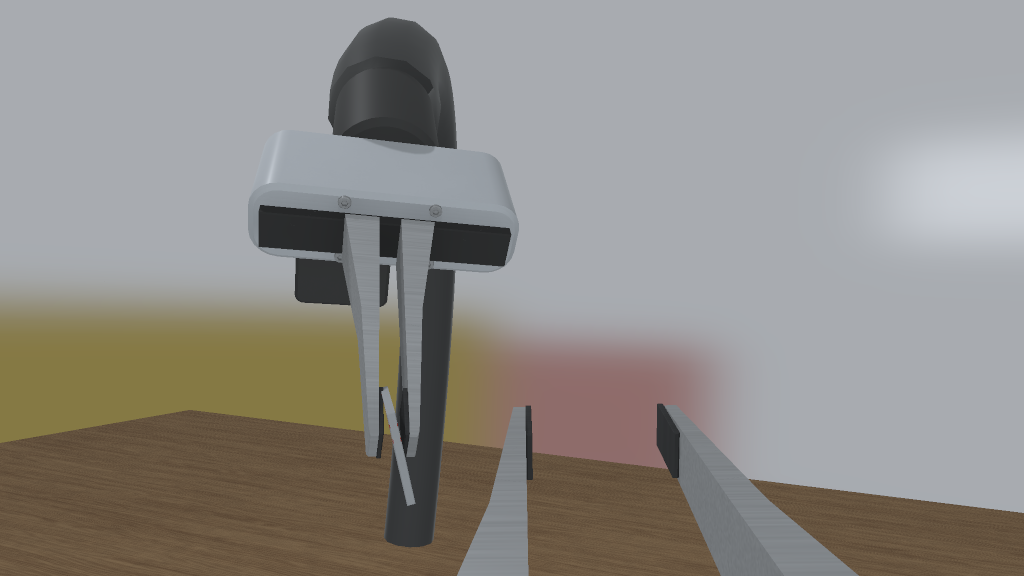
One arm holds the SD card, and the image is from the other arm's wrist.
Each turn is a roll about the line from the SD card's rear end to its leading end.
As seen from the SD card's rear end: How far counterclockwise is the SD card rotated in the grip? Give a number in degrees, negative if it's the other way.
-16.5

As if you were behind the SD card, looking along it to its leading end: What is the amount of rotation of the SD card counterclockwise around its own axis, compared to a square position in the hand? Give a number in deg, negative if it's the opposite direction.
-16.5

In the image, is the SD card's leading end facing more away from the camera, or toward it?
toward
